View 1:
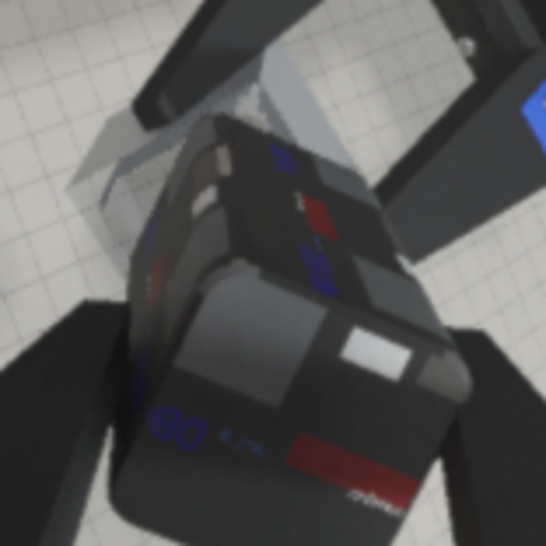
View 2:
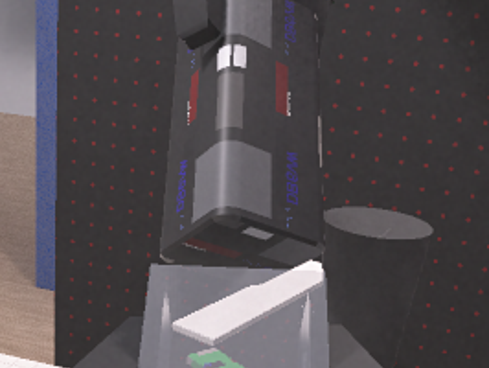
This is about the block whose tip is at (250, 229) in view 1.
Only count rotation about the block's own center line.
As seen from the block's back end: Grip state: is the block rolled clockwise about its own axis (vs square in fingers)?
yes

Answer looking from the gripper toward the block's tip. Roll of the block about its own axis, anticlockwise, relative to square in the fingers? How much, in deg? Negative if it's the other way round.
-22

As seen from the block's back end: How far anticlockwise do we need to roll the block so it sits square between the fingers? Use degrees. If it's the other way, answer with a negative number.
22

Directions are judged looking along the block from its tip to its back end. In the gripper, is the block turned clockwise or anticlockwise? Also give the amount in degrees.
anticlockwise, 22°
